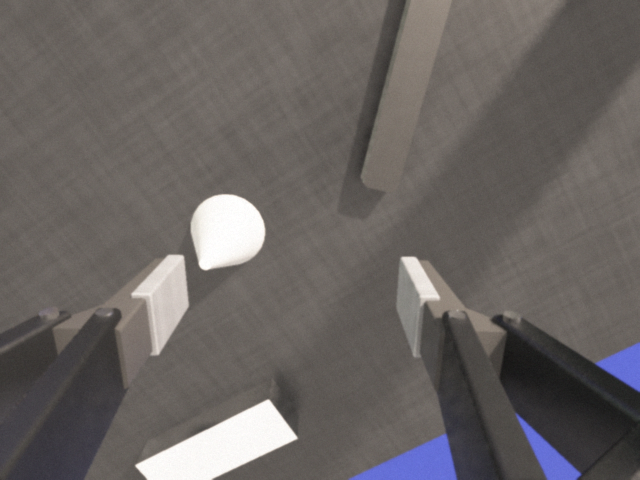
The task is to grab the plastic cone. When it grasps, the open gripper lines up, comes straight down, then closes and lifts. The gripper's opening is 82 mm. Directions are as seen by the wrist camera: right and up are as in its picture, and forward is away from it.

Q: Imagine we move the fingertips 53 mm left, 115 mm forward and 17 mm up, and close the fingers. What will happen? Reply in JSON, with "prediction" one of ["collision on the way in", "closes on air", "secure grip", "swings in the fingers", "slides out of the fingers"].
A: {"prediction": "secure grip"}

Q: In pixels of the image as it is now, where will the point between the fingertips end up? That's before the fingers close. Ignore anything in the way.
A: [223, 239]

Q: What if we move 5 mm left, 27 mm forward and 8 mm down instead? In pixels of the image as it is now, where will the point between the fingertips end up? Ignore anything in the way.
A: [285, 294]

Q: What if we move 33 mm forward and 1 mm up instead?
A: [296, 273]

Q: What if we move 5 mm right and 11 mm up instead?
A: [305, 253]

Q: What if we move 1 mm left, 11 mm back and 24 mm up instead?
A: [288, 219]
